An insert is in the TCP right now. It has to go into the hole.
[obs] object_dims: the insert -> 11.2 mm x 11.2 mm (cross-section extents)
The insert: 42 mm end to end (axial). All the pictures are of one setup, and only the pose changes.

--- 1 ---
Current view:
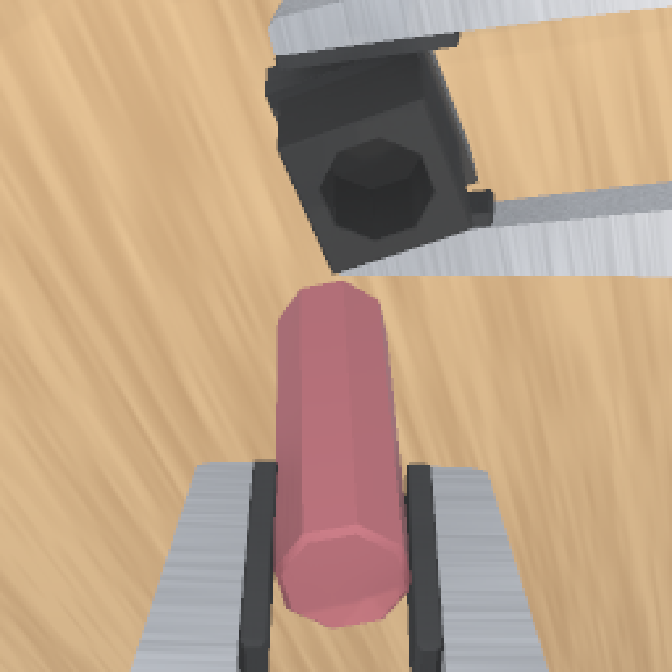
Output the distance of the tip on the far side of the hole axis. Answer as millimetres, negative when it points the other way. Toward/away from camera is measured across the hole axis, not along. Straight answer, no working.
4.3
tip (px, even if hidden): (332, 325)

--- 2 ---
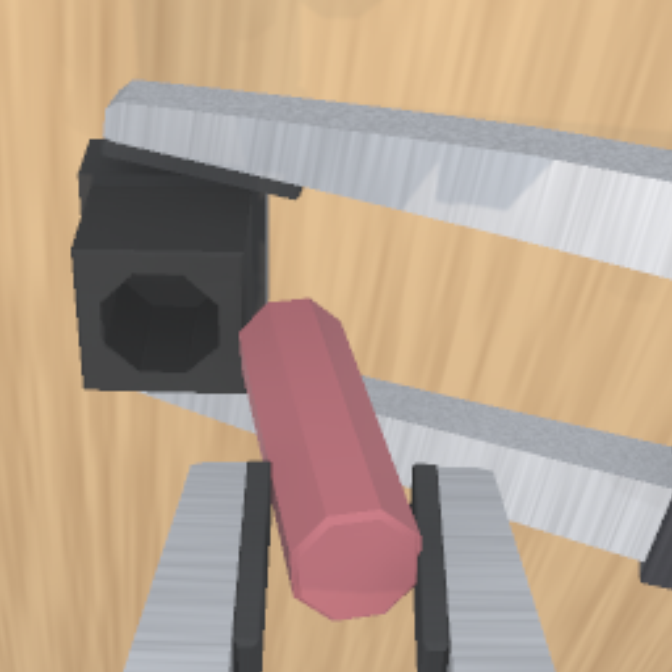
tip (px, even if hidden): (290, 343)

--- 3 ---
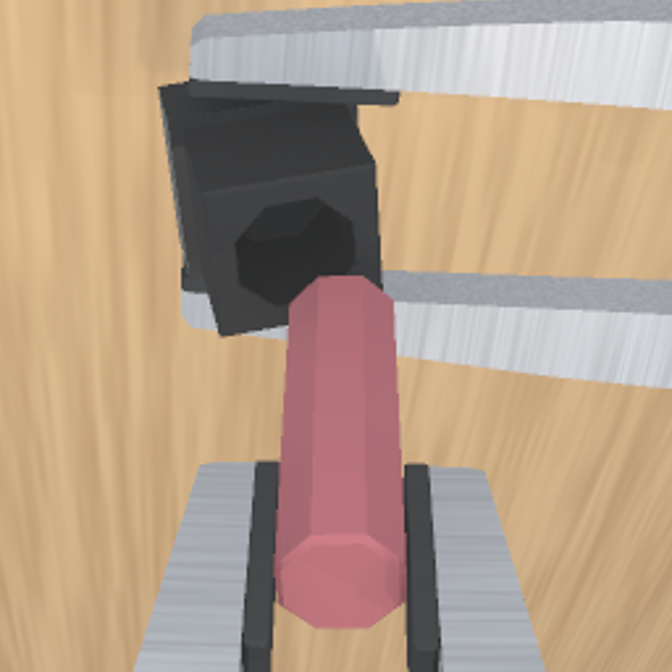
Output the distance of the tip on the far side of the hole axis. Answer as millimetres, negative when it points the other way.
7.3
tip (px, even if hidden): (342, 317)

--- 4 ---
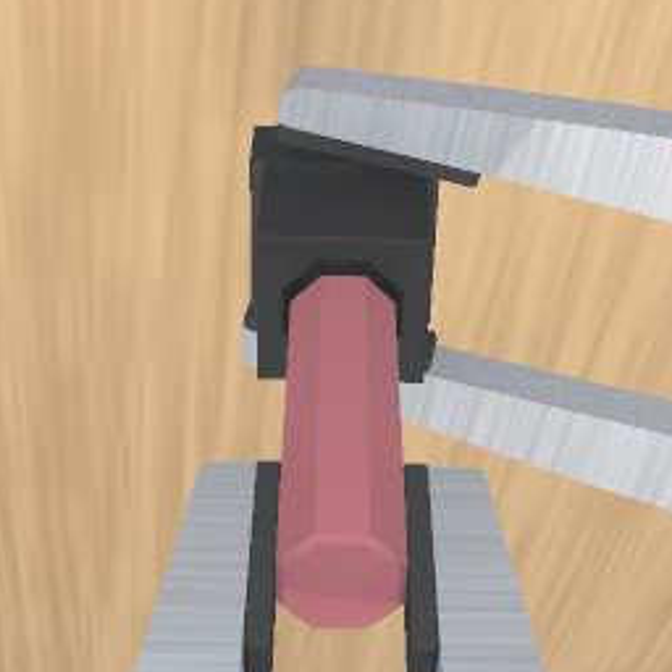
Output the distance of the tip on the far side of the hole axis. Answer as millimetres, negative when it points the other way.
0.0
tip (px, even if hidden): (342, 317)

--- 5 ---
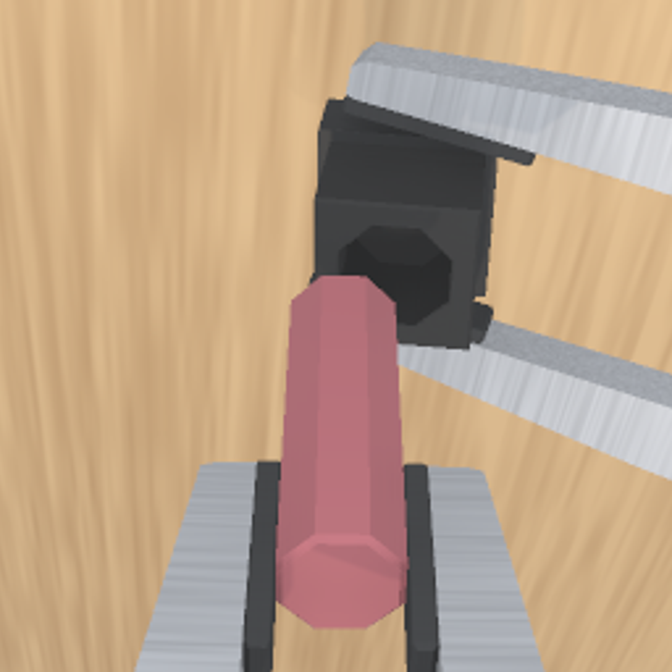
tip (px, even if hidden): (342, 317)

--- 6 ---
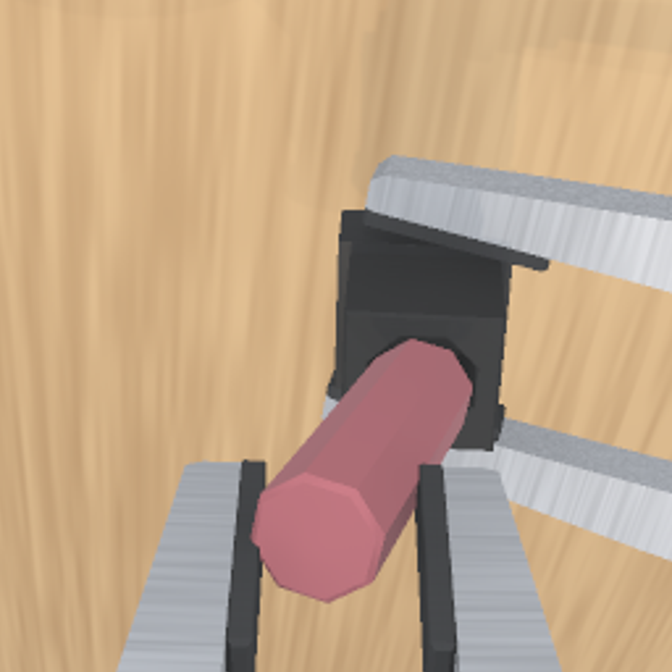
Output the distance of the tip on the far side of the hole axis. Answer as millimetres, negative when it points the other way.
-5.6
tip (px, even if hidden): (420, 389)

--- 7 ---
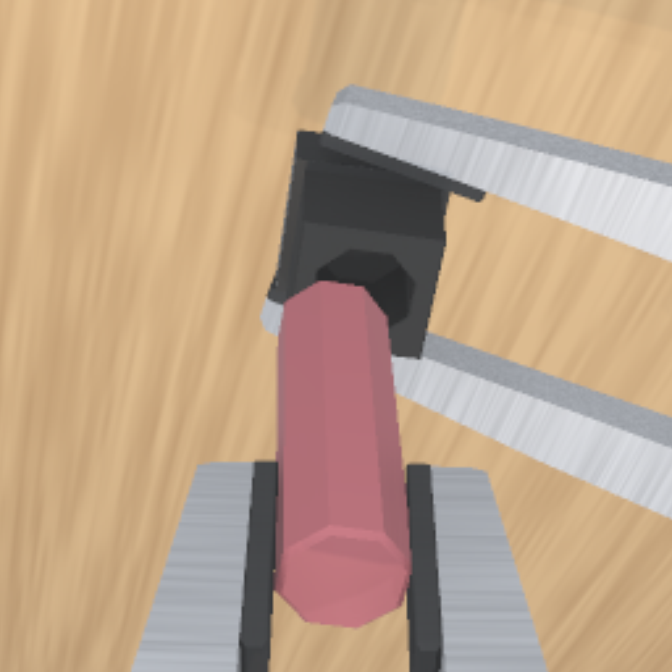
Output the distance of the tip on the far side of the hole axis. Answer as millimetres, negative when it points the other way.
-14.4
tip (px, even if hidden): (331, 324)

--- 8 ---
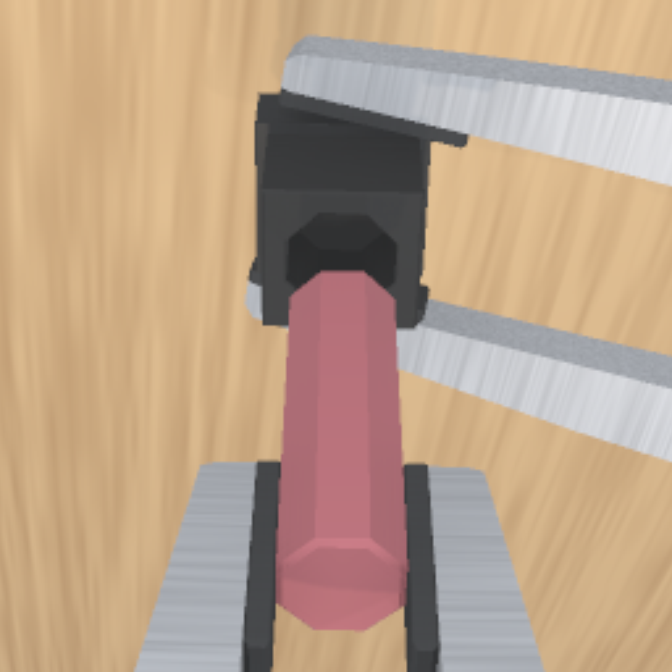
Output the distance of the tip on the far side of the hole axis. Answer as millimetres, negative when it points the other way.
-2.4
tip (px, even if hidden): (341, 312)
